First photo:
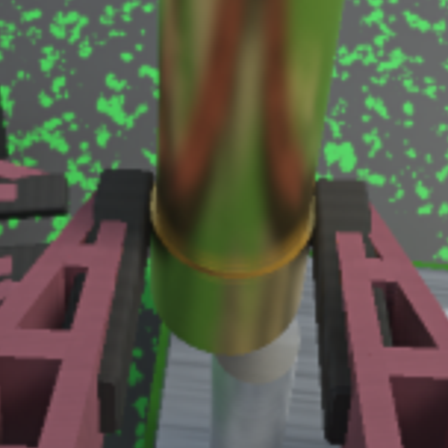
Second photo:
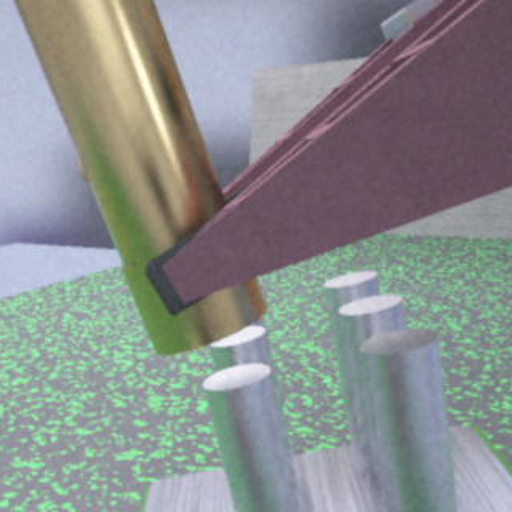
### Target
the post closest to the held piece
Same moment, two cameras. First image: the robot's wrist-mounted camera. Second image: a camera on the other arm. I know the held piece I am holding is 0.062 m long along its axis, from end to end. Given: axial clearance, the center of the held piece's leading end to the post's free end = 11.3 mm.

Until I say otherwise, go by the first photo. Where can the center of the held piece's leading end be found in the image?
[226, 280]

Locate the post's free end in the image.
[255, 335]

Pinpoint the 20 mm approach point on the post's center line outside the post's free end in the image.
[261, 269]

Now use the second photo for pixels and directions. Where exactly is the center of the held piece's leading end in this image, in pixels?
[210, 330]

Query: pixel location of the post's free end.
[236, 376]

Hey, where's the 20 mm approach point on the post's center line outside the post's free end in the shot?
[212, 275]

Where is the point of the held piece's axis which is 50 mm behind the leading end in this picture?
[99, 43]

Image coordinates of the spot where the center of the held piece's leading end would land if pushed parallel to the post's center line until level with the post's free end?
[224, 387]

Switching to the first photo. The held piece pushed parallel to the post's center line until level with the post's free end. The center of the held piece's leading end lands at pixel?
[225, 316]

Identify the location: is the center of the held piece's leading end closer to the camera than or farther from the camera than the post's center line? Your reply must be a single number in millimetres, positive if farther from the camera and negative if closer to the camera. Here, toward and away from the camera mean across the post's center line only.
2.3

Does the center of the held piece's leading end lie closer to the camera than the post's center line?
No

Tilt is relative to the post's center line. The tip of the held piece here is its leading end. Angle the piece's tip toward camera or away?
away

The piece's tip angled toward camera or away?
toward

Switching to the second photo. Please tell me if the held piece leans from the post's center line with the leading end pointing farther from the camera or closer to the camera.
Closer
